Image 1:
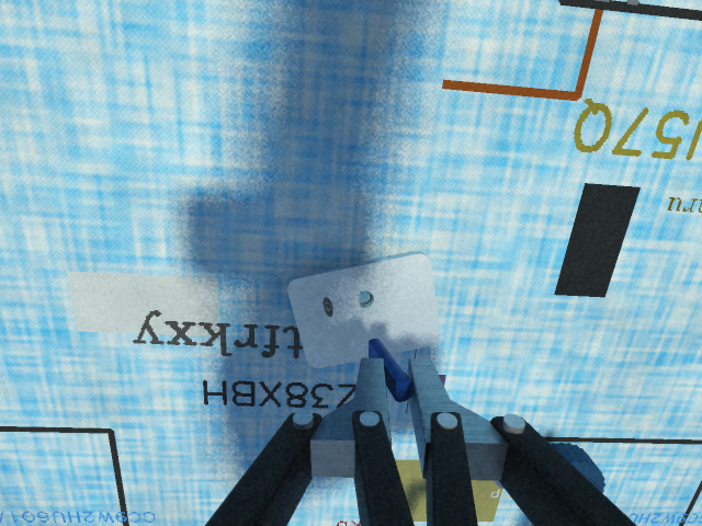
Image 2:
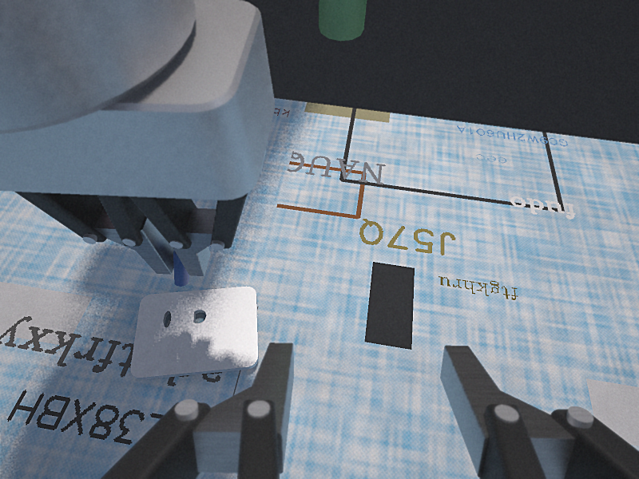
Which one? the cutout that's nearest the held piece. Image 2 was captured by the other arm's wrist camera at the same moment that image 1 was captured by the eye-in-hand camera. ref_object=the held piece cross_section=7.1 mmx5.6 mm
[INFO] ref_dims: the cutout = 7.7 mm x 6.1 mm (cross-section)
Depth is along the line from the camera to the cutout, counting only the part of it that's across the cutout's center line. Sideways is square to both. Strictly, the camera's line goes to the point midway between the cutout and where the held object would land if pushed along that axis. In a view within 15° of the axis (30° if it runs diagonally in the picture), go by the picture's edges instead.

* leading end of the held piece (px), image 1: (374, 348)
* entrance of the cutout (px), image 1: (364, 299)
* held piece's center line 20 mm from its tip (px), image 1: (396, 380)
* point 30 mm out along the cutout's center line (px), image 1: (372, 335)
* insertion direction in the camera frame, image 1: [-0.06, -0.34, 0.94]
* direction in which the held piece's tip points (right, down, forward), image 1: [-0.26, -0.27, 0.93]
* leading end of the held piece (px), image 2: (181, 279)
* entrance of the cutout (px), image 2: (198, 316)
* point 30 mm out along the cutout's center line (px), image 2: (185, 288)
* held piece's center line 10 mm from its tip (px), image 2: (180, 267)
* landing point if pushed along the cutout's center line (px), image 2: (198, 316)
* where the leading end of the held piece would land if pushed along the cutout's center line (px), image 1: (364, 299)
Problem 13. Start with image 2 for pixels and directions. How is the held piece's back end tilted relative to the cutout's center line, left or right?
right
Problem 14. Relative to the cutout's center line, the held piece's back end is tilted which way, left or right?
right
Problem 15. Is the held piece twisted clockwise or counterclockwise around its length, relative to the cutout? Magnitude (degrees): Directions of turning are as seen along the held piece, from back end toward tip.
clockwise, 11.6°
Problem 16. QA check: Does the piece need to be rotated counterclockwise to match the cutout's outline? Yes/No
Yes
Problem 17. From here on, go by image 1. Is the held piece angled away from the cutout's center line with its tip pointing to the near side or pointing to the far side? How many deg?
far side, 1.0°
